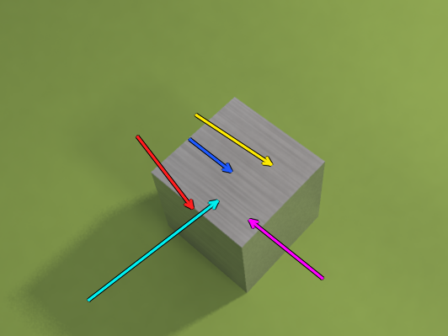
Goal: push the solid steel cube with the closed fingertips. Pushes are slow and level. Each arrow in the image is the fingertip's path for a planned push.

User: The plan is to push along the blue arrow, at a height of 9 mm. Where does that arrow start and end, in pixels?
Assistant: From (189, 139) to (230, 171)

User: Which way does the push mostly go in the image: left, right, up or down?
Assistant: right

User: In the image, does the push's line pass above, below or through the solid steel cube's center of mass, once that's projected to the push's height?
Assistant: Above it

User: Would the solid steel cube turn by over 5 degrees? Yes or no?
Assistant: Yes
